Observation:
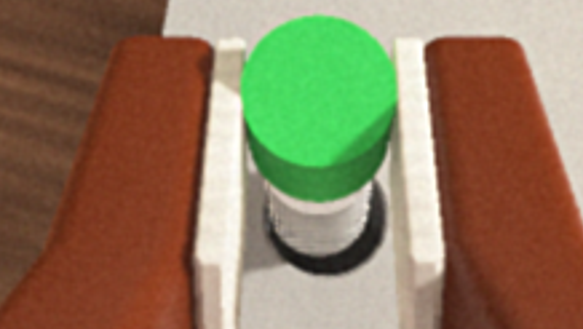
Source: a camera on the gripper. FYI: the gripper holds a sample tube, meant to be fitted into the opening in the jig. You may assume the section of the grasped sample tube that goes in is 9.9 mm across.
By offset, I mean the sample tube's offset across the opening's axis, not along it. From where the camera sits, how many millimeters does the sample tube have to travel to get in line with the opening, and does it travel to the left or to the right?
0.7 mm, to the right
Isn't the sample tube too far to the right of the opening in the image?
No
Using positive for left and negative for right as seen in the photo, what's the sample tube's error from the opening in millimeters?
+0.7 mm
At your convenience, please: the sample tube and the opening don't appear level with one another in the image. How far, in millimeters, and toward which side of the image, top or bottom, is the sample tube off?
Toward the top, 0.7 mm
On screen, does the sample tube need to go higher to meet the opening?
No
